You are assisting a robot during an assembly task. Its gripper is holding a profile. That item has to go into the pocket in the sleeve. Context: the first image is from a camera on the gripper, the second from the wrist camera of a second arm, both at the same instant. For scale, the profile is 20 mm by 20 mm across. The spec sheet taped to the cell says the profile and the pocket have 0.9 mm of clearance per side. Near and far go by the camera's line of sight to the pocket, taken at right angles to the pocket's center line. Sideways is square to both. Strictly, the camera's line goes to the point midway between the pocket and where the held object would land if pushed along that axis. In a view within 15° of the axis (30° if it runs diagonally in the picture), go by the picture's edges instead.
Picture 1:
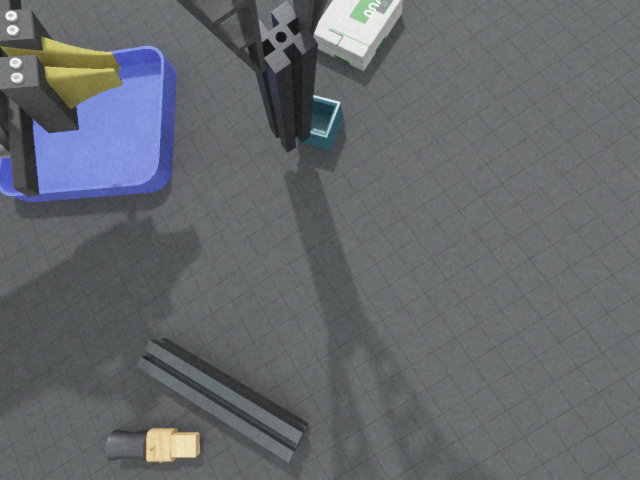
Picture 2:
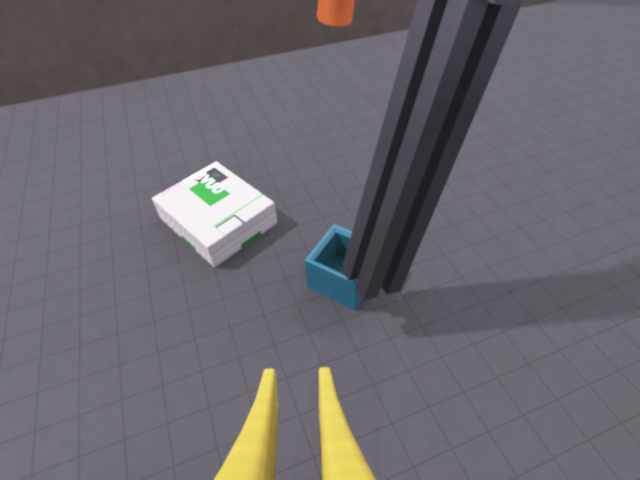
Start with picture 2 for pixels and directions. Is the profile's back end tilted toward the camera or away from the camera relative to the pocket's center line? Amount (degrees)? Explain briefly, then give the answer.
Tip at (370, 280)
50 mm back along its center line: (403, 186)
If it were straight, that would be at (380, 199)
The difference has a component of 17.9 px away from the camera
At about 1.8 px/mm, that's 17.9 / 1.8 = 9.9 mm
Its back end leans asin(9.9 / 50) = 11° that way, so its tip points toward the camera
So: 11° away
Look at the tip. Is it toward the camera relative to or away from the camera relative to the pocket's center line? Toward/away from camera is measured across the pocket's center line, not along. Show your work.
Picture 2: tip at (370, 280), pocket at (344, 252)
Picture 1: tip at (290, 133), pocket at (315, 114)
Let g be the gap along the axis, d the offset away from picture 2's camera, and s the offset to the right in picture 2
s ≈ 13.3 mm
In picture 2 it looks -12.3 mm out along the axis: 0.64 g + 0.77 d - 0.04 s = -12.3
In picture 1 it looks -21.0 mm across the axis (right is positive): 0.97 d - 0.25 s = -21.0
Solving: g = 3.5 mm, d = -18.2 mm
So: toward
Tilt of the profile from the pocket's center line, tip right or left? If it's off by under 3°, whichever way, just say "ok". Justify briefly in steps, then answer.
Tip at (370, 280)
50 mm back along its center line: (403, 186)
If it were straight, that would be at (380, 199)
The difference has a component of 23.6 px right
At about 2.72 px/mm, that's 23.6 / 2.72 = 8.7 mm
Its back end leans asin(8.7 / 50) = 10° that way, so its tip points left
So: left
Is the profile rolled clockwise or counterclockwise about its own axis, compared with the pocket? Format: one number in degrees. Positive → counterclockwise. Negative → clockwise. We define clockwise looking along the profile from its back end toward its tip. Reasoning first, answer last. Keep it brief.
Across its tip, its midline runs from (351, 284) to (388, 276)
Matched to the pocket, that would run from (361, 292) to (379, 269)
So it's rolled about 33° clockwise
So: -33
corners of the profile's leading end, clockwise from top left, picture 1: (270, 130), (293, 114), (310, 136), (287, 153)
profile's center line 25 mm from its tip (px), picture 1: (289, 122)
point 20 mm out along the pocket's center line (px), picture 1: (310, 100)
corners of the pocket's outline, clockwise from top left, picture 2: (335, 229), (374, 246), (353, 276), (313, 258)
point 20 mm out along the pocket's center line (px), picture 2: (345, 224)
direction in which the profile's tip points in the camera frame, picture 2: [-0.18, 0.78, 0.61]
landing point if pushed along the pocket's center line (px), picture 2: (370, 284)
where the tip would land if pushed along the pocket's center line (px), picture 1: (291, 135)
